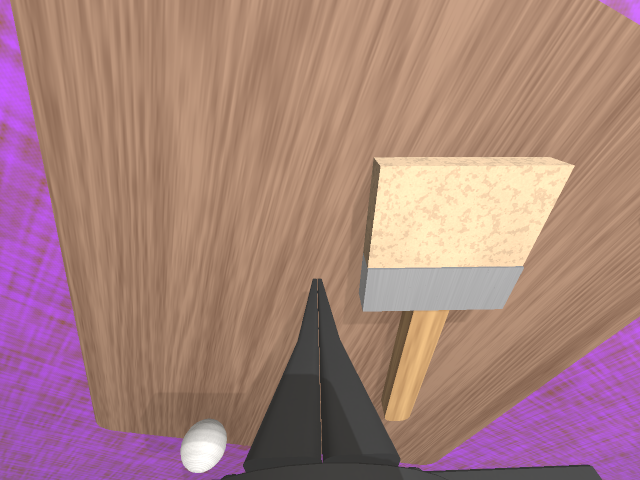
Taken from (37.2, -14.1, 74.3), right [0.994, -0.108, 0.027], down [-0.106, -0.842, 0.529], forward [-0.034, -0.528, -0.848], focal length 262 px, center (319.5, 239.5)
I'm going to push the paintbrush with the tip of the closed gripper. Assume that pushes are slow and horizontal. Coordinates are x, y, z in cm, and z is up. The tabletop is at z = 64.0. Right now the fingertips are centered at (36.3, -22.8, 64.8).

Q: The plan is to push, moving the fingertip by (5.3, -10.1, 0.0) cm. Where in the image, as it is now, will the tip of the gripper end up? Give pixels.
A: (411, 392)

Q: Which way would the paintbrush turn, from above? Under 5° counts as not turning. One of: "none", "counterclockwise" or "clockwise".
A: counterclockwise
